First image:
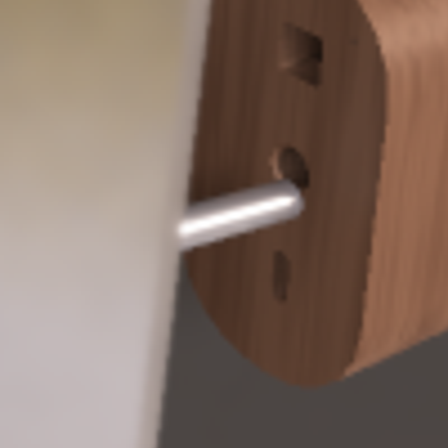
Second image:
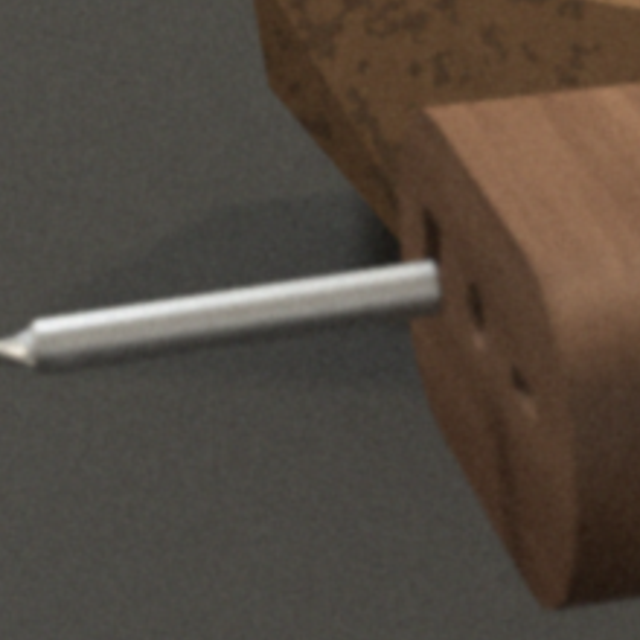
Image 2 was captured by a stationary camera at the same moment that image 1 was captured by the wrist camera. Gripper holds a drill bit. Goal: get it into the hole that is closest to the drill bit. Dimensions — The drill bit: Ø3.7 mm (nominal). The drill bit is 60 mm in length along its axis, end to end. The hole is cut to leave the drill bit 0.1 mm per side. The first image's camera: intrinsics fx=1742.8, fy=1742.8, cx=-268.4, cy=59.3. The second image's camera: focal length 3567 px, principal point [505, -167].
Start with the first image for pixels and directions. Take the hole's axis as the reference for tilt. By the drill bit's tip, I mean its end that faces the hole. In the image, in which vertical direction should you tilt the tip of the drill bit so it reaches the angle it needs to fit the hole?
Up

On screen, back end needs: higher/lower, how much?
Lower, 5°

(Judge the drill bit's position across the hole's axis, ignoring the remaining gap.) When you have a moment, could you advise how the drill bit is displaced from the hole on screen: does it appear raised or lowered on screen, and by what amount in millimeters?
Lowered, 2 mm

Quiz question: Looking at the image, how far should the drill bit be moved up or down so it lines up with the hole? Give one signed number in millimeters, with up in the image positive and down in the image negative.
+2 mm

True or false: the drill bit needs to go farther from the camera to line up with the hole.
True

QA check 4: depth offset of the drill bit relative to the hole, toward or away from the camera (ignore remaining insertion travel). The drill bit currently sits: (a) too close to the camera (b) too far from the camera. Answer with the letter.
a

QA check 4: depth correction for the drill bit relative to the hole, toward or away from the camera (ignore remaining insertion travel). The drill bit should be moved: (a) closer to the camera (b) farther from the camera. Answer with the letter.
b
